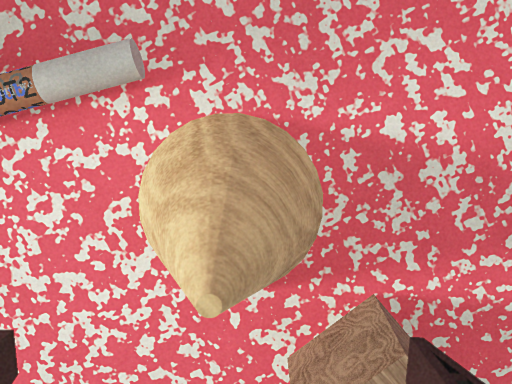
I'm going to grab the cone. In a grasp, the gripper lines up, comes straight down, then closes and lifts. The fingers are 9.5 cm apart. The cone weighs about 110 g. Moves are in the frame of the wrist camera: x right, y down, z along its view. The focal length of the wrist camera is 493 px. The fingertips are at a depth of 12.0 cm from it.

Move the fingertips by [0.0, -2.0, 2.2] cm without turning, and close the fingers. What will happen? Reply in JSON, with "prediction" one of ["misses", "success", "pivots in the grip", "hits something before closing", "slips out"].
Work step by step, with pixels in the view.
Open fingertips: [52, 257] and [382, 263]
Their height above the table: 7.8 cm
Way in: clear.
The fingers overlap it by 2.1 cm from their tips.
Width at the pads: 2.2 cm
Once gripped, the pads press on it about 20° from head-on.
Weight: about 110 g
Center of mass: [227, 223], 0.4 cm horizontally from the middle of where it's gripped
The pads can hold that.
Answer: {"prediction": "success"}
